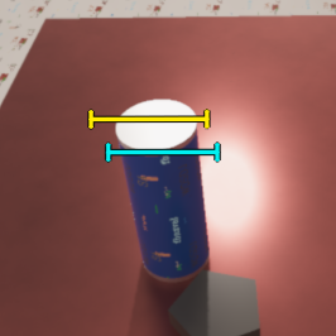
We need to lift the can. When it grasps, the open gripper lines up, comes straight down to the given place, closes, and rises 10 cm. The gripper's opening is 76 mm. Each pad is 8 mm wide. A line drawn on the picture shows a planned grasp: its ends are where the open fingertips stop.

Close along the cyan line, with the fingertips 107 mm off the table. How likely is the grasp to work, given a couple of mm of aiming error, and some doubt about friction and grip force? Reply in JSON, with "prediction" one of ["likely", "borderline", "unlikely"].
{"prediction": "likely"}
